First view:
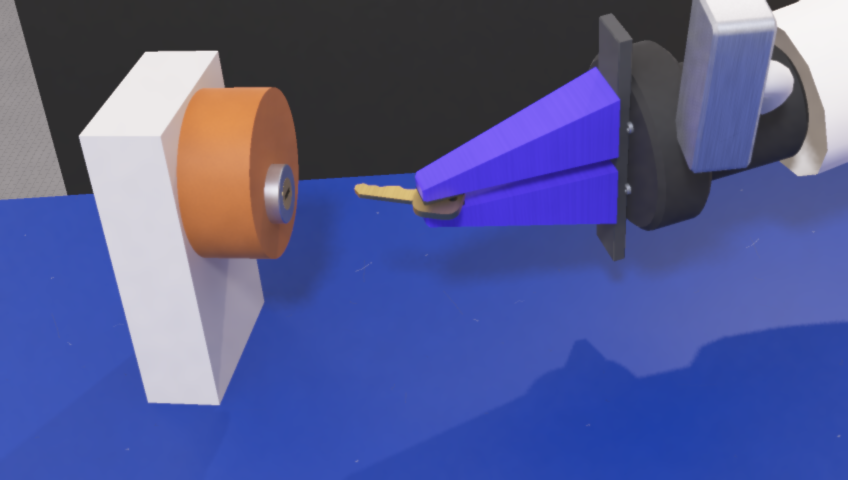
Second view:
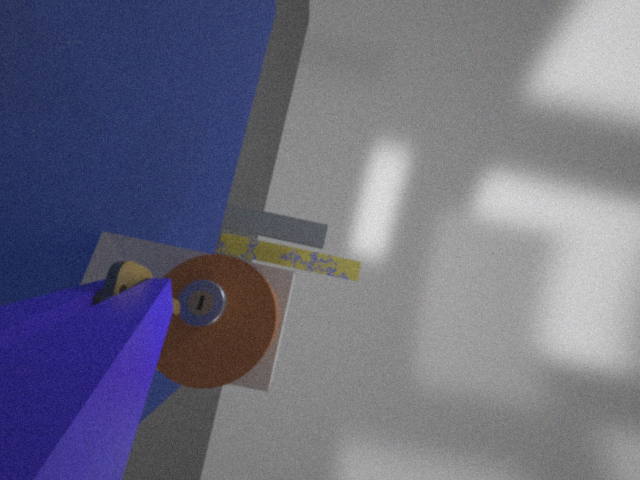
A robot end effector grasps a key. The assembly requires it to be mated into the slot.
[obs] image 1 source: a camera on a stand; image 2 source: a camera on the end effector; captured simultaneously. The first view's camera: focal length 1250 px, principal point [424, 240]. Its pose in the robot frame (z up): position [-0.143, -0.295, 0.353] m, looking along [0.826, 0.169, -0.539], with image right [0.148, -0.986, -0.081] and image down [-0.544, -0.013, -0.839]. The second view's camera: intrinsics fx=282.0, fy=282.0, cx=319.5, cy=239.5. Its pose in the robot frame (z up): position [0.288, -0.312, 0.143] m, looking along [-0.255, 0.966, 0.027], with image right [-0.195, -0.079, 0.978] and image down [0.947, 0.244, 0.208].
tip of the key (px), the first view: [355, 188]
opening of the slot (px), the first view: [287, 193]
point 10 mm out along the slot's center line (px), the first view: [310, 193]
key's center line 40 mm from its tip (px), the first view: [447, 200]
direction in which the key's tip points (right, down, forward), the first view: [-0.96, -0.13, 0.23]
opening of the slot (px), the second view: [200, 302]
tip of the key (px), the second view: [177, 310]
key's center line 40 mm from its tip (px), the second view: [121, 292]
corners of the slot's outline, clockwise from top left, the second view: [200, 295], [205, 296], [200, 310], [196, 309]
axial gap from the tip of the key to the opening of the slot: 29 mm
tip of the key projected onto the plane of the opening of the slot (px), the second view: [198, 310]
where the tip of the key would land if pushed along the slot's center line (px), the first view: [289, 188]
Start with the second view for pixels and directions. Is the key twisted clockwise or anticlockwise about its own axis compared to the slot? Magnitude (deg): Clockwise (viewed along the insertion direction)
anticlockwise, 11.6°
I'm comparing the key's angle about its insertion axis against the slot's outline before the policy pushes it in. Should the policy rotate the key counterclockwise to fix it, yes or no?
No.
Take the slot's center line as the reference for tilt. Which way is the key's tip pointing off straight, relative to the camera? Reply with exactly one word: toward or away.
toward
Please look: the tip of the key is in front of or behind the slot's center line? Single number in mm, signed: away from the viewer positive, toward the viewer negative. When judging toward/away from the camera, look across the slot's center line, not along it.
0
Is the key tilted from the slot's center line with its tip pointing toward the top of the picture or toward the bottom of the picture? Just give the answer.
down
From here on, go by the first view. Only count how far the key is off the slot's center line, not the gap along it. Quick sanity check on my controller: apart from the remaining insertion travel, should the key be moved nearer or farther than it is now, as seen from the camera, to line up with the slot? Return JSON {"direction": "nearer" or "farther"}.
{"direction": "nearer"}
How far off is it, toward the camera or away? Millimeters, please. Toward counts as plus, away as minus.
-3 mm
